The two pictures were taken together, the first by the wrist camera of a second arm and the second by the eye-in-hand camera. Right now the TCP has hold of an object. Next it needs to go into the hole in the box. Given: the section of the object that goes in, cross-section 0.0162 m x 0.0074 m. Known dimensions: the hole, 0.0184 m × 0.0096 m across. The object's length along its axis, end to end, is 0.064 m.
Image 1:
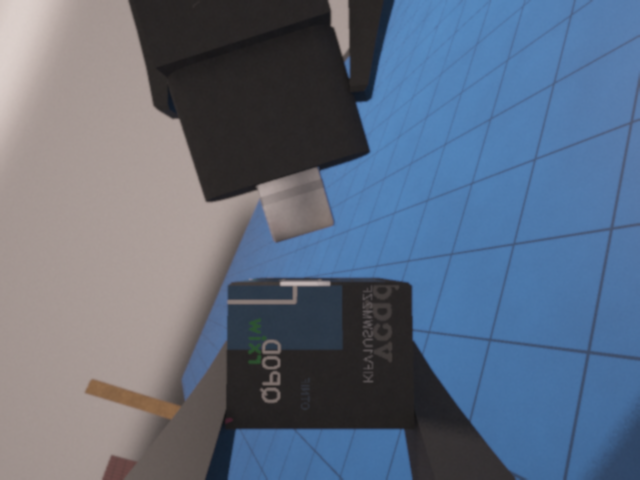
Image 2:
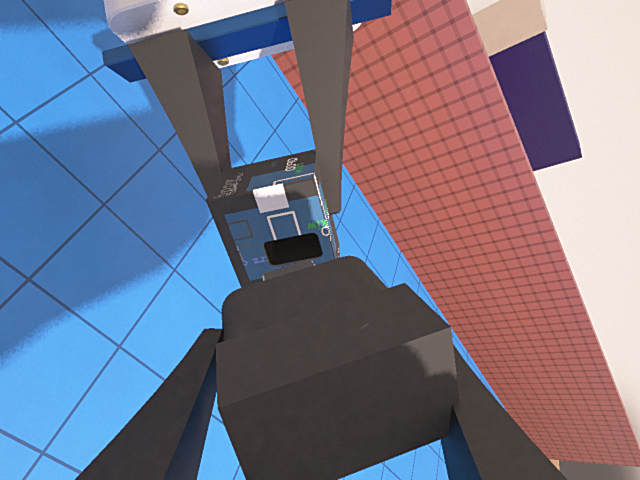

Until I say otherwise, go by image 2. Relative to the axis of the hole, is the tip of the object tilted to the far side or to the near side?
far side
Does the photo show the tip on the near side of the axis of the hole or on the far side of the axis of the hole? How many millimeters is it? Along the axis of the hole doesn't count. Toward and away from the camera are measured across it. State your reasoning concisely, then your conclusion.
Image 2: tip at (289, 275), hole at (293, 249)
Image 1: tip at (305, 233), hole at (301, 279)
Let g be the gap along the axis, d the offset away from image 2's camera, and s the offset to the right in image 2
s ≈ -0.1 mm
In image 2 it looks 8.3 mm out along the axis: 0.53 g + 0.85 d = 8.3
In image 1 it looks 11.6 mm out along the axis: 1.0 g + 0.02 d + 0.01 s = 11.6
Solving: g = 11.5 mm, d = 2.6 mm
Answer: far side, 2.6 mm
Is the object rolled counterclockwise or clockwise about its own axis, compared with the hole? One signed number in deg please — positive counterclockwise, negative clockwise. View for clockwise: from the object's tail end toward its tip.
-2
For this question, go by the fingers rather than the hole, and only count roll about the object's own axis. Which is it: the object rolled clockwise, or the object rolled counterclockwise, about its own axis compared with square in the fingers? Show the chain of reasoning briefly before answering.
Across its tip, its midline runs from (265, 283) to (312, 268)
Square in the fingers, that would run from (264, 278) to (313, 273)
So it's rolled about 13° counterclockwise
Answer: counterclockwise
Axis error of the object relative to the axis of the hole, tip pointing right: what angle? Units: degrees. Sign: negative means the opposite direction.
-13
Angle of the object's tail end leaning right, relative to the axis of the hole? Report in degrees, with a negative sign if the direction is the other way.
13
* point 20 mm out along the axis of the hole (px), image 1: (301, 199)
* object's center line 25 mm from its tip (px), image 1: (276, 138)
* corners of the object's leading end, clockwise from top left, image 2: (262, 273), (310, 259), (314, 278), (268, 292)
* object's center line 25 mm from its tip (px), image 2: (306, 314)
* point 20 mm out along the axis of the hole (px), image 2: (288, 285)
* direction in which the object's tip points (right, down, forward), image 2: [-0.24, -0.32, 0.92]
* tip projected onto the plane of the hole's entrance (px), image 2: (291, 256)
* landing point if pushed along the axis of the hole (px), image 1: (305, 278)
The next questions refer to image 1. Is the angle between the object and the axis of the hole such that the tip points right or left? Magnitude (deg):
right, 17 deg
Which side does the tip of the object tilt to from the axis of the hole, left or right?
right
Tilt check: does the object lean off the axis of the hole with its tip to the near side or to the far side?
far side
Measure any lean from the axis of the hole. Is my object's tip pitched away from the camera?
Yes.
